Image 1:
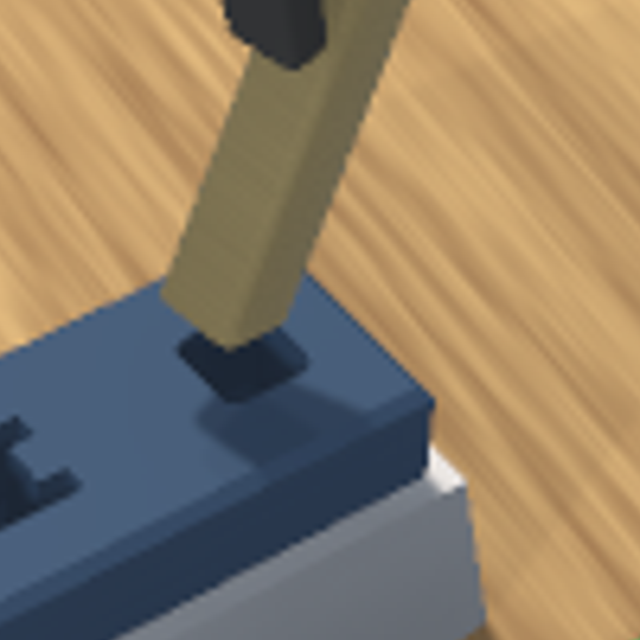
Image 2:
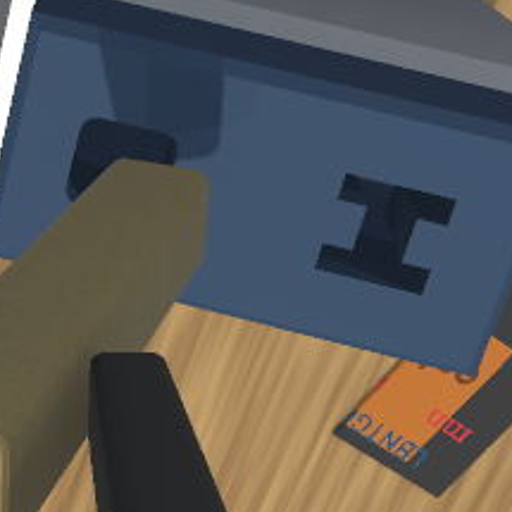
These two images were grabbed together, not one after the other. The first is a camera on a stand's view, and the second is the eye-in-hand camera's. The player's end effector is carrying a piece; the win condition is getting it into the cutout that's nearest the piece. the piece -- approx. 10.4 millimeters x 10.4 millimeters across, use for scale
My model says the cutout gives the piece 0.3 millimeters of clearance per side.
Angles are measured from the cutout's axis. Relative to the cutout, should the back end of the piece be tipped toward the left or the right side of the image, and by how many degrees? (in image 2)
Toward the right side, 15 degrees
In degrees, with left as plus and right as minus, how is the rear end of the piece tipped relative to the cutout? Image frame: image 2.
+15°
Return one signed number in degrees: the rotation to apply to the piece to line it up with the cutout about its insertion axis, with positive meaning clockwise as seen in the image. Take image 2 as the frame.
11
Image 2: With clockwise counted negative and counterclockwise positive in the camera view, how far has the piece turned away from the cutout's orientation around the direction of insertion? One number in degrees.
+11°
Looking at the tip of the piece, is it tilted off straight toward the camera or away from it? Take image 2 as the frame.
Away
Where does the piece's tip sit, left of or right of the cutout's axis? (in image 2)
right
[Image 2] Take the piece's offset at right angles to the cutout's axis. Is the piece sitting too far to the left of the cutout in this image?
No
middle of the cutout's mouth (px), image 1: (243, 355)
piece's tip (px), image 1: (222, 308)
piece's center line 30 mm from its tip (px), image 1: (311, 75)
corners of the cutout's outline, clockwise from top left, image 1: (169, 345), (256, 302), (317, 365), (230, 409)
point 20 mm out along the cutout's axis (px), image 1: (255, 217)
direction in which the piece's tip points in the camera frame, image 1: [-0.37, 0.85, 0.37]
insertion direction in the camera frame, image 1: [-0.17, 0.82, 0.55]
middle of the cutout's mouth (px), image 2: (121, 170)
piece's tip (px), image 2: (157, 210)
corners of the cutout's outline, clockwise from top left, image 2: (83, 113), (181, 137), (157, 225), (62, 201)
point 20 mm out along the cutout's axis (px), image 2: (112, 255)
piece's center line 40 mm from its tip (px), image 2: (10, 391)
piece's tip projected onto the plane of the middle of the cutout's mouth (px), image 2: (158, 170)
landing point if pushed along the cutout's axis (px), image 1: (216, 377)
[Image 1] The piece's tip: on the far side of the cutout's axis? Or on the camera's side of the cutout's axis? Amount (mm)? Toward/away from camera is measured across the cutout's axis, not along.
camera's side, 3 mm
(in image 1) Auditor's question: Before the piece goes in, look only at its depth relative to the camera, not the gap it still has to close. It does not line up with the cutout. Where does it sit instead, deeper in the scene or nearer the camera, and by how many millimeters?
Nearer the camera, 3 mm
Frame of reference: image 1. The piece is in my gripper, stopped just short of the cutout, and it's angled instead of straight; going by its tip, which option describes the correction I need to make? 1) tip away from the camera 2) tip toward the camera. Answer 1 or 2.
1
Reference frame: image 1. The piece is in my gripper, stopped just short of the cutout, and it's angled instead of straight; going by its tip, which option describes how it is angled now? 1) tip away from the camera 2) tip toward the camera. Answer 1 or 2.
2
